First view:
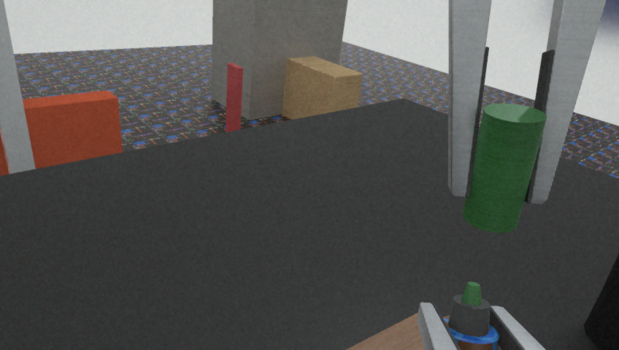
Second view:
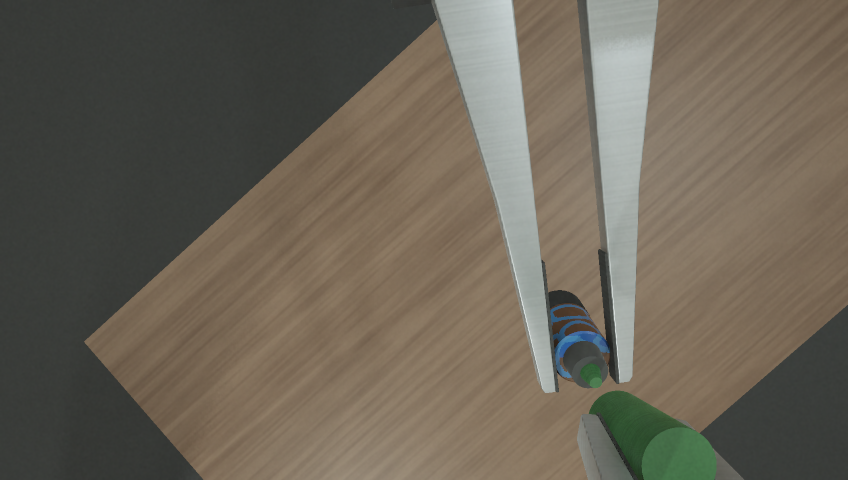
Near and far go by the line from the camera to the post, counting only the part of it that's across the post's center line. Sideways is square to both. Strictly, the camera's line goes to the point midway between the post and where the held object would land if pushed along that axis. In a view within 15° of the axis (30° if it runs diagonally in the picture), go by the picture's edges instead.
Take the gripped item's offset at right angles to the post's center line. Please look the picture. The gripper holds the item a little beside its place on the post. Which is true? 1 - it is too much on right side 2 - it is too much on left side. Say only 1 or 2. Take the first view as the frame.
1
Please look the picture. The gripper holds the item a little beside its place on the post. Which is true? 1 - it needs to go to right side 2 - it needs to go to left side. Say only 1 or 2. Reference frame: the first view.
2
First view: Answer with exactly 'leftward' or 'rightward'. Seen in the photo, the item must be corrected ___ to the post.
leftward
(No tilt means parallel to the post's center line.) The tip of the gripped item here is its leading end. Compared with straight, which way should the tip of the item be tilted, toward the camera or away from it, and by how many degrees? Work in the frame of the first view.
Toward the camera, 19°
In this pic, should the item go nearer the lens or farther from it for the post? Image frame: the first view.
Farther
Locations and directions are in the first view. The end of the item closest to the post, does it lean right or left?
It leans left.
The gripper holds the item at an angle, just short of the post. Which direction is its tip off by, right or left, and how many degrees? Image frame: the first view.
Left, 5 degrees
